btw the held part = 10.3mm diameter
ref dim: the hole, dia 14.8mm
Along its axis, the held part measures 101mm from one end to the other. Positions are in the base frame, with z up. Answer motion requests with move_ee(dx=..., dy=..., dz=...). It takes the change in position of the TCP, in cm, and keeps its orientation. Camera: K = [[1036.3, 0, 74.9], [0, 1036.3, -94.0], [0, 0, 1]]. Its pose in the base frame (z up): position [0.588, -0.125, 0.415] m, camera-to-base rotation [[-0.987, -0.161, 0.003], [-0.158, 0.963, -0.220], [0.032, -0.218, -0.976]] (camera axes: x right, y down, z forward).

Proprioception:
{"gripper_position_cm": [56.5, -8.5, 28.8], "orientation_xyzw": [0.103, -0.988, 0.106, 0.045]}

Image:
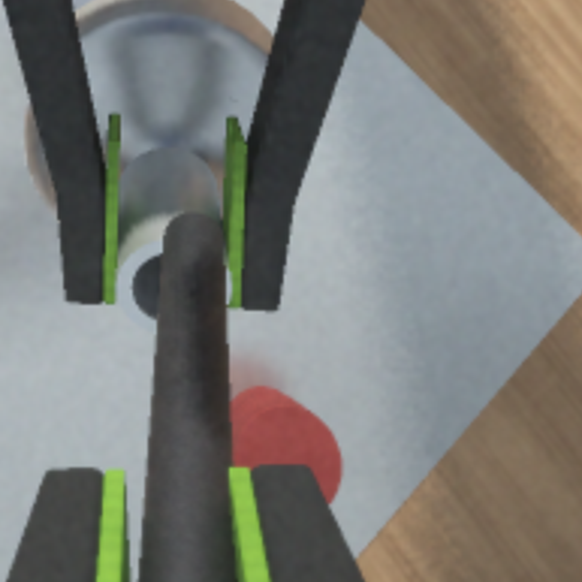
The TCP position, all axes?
[56.5, -8.5, 28.8]

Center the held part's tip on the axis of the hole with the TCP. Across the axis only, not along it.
move_ee(dx=0.1, dy=1.1, dz=-0.6)
